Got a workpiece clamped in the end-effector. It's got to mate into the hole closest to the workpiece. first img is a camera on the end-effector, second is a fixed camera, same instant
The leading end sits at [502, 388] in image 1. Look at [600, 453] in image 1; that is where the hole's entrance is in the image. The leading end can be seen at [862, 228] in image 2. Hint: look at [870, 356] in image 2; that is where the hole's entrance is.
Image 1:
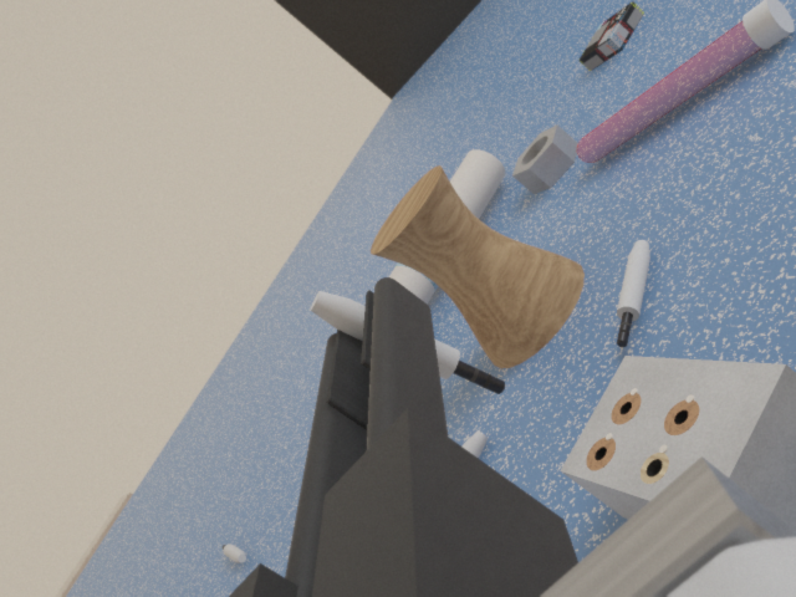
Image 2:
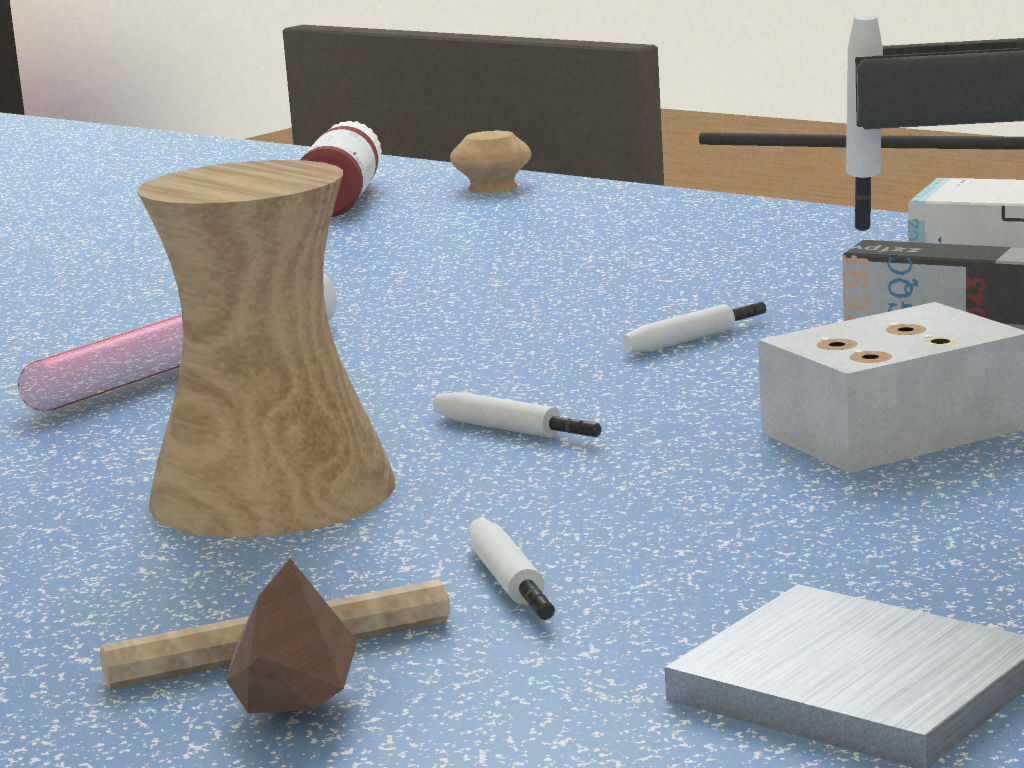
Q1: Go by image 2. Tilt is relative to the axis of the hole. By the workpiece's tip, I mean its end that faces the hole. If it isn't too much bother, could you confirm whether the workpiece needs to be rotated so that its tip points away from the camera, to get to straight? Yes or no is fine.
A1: No
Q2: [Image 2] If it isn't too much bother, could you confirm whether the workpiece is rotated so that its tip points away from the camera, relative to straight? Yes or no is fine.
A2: Yes
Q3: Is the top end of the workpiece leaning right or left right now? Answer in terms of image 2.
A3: Right
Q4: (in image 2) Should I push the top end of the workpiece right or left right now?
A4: Left
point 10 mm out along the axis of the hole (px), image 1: [572, 431]
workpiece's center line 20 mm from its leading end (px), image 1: [429, 354]
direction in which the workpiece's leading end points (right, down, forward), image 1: [0.88, 0.42, 0.20]
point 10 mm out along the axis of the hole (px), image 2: [869, 314]
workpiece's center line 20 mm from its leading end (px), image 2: [863, 145]
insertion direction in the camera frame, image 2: [0.07, 0.96, 0.29]
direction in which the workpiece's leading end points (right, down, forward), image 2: [0.06, 0.88, 0.47]
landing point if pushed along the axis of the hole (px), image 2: [865, 360]
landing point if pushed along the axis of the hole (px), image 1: [592, 456]
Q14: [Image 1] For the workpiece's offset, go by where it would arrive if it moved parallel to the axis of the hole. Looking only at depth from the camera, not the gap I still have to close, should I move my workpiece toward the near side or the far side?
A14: Toward the near side.
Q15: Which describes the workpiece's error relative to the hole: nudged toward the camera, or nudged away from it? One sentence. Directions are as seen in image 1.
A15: It's nudged away from the camera.
